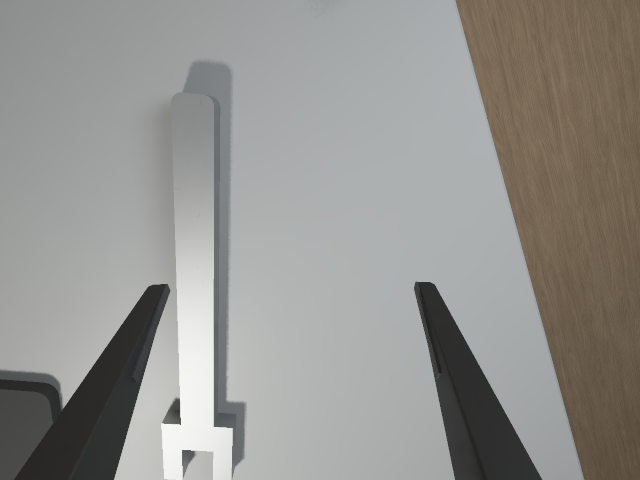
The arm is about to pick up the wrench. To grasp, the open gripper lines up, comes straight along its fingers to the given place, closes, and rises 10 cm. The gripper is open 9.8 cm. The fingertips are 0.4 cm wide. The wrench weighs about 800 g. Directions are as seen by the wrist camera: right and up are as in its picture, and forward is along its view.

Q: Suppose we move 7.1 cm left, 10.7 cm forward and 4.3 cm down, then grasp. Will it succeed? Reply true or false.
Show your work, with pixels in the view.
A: Open fingertips: (127, 330) and (271, 329)
Their height above the table: 0.6 cm
Way in: clear.
The fingers overlap it by 1.0 cm from their tips.
Width at the pads: 2.3 cm
Once gripped, the pads press on it about 5° from head-on.
Weight: about 800 g
Center of mass: (198, 333)
The pads can hold that.
Answer: true
